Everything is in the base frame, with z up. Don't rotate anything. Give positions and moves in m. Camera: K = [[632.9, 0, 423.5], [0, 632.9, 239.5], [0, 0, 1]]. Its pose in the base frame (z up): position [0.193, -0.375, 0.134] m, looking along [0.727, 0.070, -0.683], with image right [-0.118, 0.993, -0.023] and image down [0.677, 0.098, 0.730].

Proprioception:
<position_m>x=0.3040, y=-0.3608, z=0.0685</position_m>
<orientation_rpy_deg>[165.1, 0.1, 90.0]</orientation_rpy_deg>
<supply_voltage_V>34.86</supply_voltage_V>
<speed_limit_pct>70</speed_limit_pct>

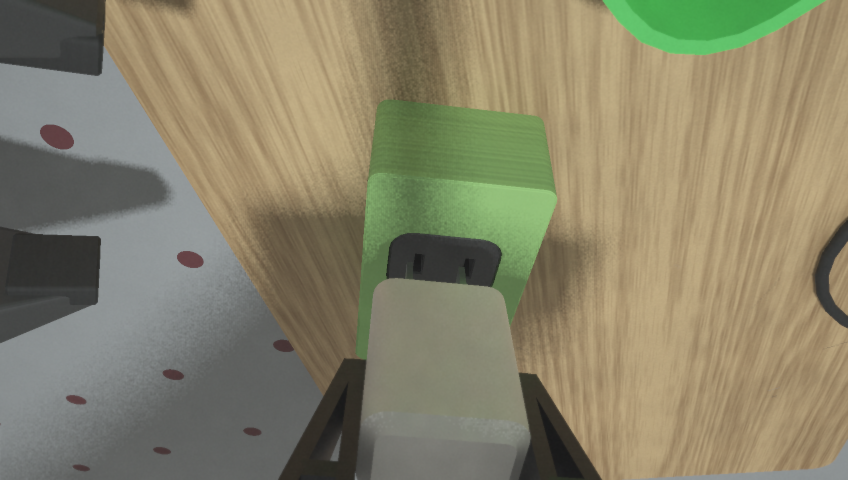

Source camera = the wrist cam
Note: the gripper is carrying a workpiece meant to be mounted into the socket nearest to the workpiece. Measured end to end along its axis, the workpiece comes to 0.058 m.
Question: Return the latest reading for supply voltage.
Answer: 34.86 V
